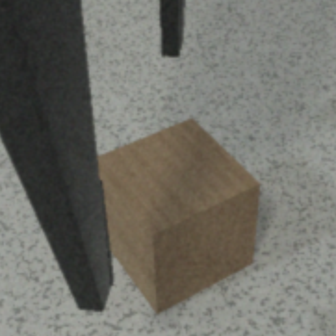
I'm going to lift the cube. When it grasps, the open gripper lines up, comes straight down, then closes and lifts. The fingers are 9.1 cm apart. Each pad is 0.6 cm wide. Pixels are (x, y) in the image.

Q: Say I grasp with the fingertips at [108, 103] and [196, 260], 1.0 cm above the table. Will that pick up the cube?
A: No.
